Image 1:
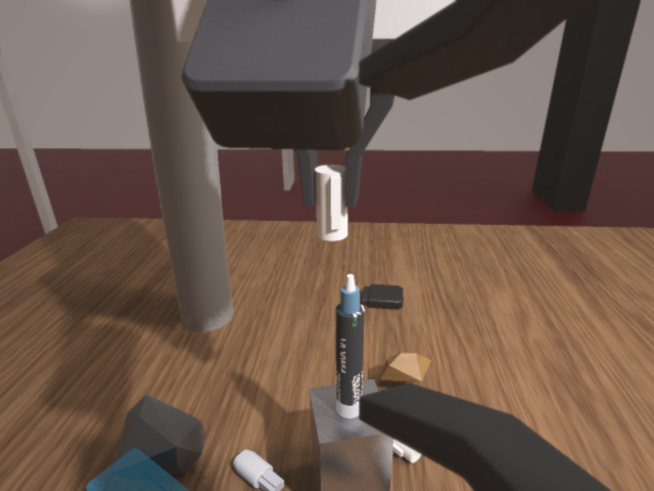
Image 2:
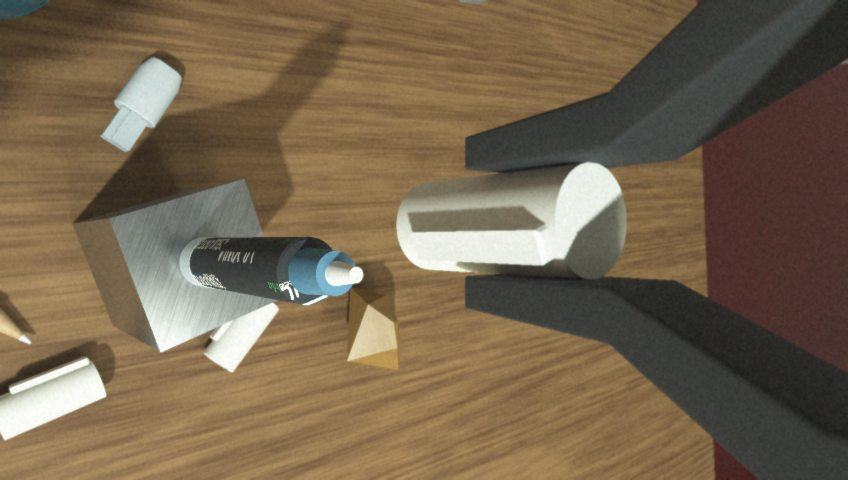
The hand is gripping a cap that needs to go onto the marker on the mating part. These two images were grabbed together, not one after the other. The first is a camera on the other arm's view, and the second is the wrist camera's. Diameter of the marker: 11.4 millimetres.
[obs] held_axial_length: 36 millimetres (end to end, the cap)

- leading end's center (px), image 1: (332, 234)
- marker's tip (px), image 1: (350, 275)
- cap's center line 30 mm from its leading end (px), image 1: (331, 180)
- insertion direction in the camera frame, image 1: [0.01, 0.90, 0.44]
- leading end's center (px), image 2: (431, 225)
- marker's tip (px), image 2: (356, 275)
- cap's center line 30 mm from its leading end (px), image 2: (559, 222)
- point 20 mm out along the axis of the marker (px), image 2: (412, 279)
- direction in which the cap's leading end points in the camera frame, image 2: [-0.62, 0.00, 0.79]
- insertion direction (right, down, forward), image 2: [-0.62, 0.00, 0.79]
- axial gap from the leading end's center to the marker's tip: 23.3 mm
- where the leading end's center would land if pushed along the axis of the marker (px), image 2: (363, 227)
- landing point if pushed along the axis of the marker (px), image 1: (332, 273)
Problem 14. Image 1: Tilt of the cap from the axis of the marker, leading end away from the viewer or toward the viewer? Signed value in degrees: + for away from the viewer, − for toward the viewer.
0
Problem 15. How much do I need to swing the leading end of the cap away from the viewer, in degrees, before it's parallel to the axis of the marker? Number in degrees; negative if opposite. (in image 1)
0
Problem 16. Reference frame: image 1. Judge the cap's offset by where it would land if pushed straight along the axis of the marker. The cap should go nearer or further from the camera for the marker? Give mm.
Nearer, 3.3 mm.
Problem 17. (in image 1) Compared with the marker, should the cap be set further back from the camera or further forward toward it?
Further forward
